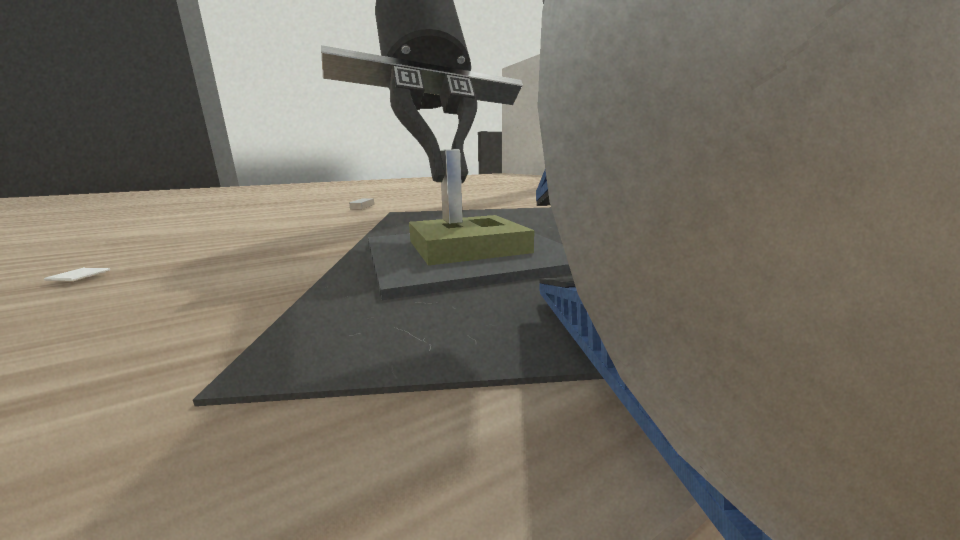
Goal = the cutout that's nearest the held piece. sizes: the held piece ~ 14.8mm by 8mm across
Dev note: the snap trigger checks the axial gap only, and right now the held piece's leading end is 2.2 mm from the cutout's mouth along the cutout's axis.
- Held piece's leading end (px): (452, 221)
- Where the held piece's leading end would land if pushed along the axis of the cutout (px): (452, 225)
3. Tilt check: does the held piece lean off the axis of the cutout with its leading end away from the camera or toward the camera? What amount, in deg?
Toward, 1°
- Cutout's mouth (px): (452, 225)
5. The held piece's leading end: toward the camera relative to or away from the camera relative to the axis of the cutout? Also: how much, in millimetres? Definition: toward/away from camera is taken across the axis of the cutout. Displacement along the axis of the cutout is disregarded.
Can't tell exactly from this view: probably between 8.0 mm toward and 5.0 mm away. A closer look or another angle would help.
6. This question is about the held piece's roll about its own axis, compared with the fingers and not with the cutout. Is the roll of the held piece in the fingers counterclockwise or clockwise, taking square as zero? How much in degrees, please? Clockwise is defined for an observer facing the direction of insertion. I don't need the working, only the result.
Clockwise, 2°
